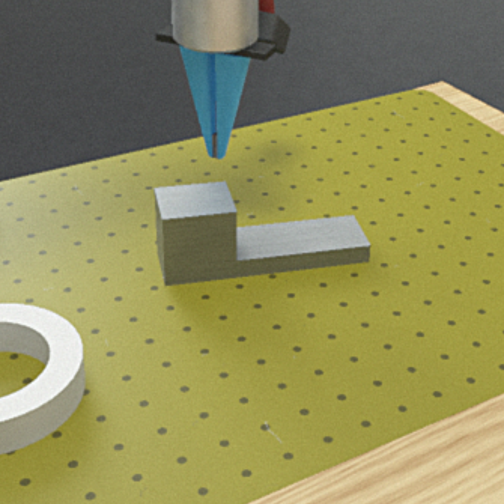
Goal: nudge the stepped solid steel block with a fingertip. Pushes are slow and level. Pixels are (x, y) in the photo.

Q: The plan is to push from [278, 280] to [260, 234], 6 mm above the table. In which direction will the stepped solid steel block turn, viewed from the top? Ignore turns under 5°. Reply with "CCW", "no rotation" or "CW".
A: CCW
